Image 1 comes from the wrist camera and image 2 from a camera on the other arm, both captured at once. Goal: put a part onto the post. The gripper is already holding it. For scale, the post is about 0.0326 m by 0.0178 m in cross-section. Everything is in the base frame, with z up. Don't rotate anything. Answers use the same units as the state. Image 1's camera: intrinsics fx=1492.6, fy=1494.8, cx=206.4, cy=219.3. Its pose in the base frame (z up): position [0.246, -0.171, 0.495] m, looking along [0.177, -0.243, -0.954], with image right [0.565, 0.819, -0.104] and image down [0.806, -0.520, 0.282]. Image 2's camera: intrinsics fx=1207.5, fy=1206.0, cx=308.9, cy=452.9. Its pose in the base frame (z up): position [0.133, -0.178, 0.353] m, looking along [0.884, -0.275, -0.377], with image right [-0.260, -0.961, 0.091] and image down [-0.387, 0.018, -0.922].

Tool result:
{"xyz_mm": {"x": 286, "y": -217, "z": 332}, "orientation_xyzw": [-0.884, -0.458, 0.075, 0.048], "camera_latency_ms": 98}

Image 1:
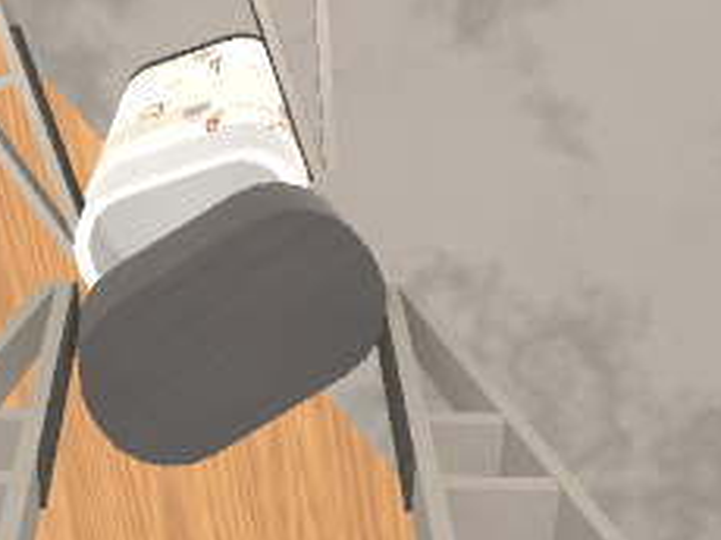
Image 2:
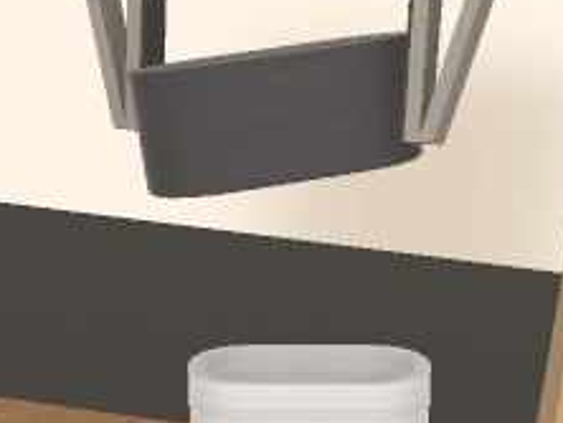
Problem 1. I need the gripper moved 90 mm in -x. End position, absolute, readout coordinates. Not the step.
{"x": 196, "y": -217, "z": 332}
